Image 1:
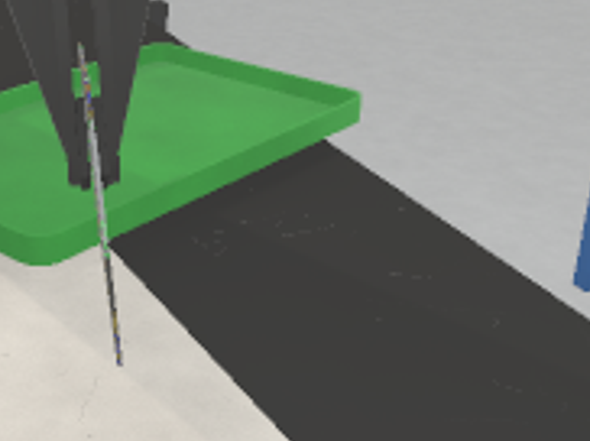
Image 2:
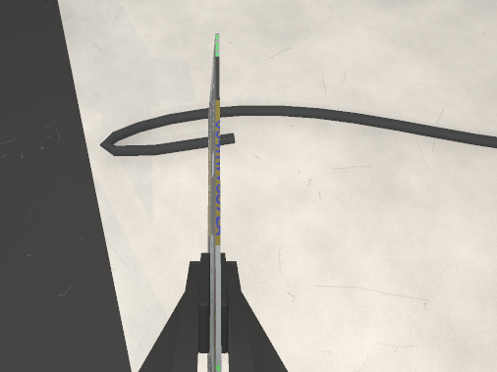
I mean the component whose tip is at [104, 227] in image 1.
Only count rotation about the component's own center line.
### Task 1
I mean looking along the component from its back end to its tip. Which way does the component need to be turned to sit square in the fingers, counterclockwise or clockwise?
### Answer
counterclockwise

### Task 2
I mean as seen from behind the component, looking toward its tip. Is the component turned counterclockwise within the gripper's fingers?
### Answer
no
